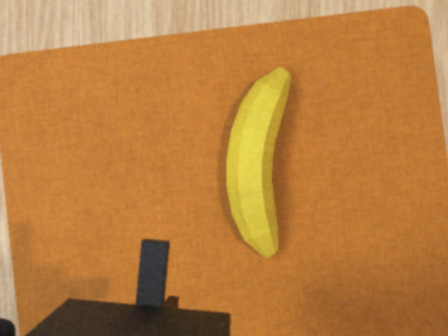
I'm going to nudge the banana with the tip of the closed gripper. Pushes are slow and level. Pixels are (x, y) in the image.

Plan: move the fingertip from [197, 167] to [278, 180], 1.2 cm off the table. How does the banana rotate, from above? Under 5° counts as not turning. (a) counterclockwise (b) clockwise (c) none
a
